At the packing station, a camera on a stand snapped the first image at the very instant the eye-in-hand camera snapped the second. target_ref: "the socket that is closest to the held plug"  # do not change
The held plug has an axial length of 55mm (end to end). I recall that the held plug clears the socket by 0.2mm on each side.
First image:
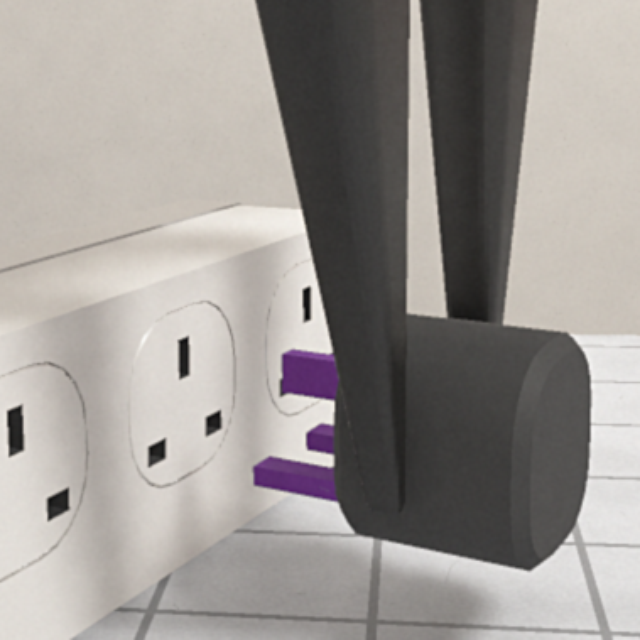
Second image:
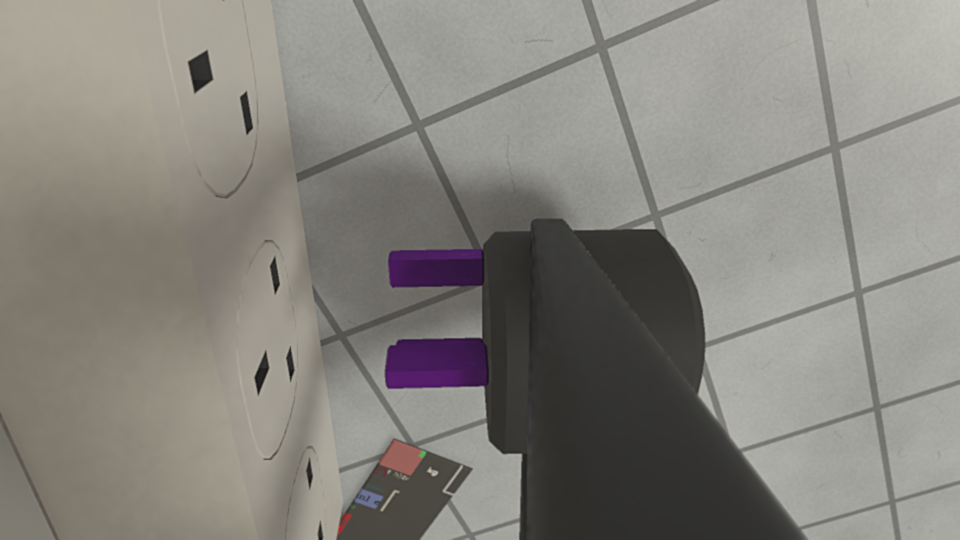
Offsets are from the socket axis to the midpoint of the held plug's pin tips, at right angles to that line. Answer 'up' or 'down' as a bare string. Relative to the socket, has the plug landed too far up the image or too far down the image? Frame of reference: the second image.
up
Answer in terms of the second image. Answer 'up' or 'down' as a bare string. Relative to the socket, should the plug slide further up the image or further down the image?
down
